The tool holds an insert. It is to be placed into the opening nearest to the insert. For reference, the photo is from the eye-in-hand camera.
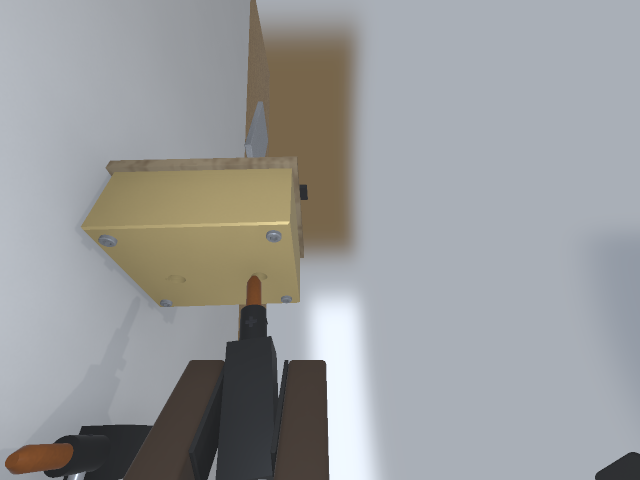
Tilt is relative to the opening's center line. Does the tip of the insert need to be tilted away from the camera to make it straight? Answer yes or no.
no
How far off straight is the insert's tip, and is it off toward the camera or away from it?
7°, away from the camera
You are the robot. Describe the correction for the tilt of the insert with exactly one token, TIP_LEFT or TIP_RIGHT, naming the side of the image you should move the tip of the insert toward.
TIP_RIGHT
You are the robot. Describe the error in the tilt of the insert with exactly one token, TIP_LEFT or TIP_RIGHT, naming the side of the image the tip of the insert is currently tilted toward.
TIP_LEFT
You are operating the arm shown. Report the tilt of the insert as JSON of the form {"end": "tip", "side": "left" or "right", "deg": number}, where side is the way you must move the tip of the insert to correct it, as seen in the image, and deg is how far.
{"end": "tip", "side": "right", "deg": 5}
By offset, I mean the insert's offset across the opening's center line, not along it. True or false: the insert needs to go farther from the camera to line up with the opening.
True
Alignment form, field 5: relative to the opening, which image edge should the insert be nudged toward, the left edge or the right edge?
Right edge
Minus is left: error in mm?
-1.9 mm
